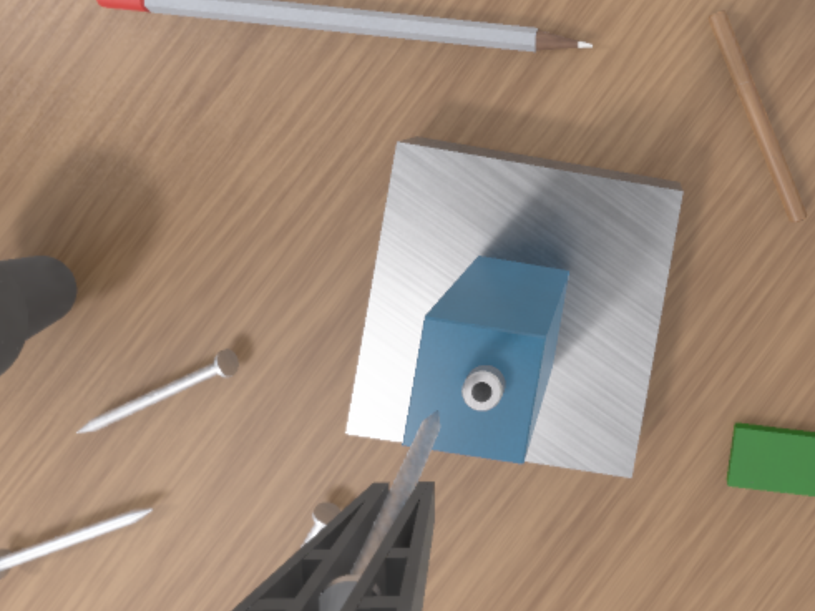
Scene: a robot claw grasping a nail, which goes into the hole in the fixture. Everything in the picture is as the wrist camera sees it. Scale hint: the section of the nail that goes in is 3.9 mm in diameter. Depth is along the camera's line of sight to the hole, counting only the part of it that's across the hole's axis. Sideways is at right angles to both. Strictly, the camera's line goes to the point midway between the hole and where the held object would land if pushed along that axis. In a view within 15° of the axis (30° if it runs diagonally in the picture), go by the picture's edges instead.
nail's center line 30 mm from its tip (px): [394, 508]
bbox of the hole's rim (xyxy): [471, 381, 492, 402]
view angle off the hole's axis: 29°
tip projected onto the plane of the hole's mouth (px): [441, 404]
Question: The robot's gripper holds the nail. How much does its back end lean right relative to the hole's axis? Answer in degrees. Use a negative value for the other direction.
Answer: 4
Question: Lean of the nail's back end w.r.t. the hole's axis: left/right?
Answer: right
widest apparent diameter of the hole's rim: 21 px
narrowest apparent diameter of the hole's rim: 20 px
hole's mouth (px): [481, 392]
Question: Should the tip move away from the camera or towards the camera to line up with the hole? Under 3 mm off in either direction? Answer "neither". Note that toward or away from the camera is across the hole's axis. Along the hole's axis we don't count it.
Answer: towards
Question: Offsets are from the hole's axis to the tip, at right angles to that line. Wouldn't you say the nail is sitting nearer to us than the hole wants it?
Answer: No
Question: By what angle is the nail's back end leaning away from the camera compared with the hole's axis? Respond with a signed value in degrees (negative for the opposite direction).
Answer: -2
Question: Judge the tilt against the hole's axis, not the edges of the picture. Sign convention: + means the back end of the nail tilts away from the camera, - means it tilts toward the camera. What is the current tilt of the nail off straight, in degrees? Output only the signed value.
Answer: -2
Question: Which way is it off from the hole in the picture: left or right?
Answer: Left
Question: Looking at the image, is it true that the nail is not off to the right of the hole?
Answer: Yes
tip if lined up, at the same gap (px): [478, 399]
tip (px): [437, 411]
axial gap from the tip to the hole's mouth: 2.9 mm
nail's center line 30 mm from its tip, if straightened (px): [378, 509]
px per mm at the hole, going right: 4.7
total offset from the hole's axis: 8.9 mm
